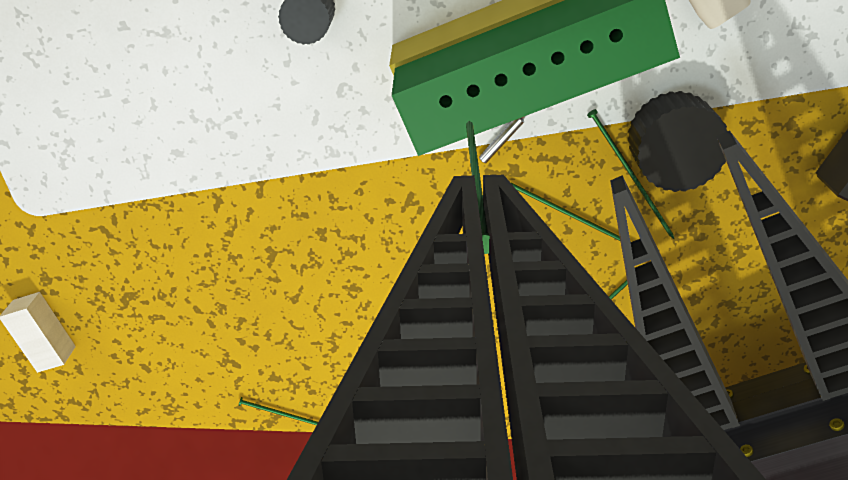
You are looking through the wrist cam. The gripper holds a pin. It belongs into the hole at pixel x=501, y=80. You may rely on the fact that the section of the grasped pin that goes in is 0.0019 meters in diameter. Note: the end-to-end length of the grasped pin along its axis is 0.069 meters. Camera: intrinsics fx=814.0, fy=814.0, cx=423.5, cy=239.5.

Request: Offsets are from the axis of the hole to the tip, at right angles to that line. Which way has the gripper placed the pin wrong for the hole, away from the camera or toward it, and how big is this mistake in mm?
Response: Toward the camera, 4 mm.
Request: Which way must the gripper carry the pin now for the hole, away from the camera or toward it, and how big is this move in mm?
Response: Away from the camera, 4 mm.
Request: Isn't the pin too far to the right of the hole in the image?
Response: No
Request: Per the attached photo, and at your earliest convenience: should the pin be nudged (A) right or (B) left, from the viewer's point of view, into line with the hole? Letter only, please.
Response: A
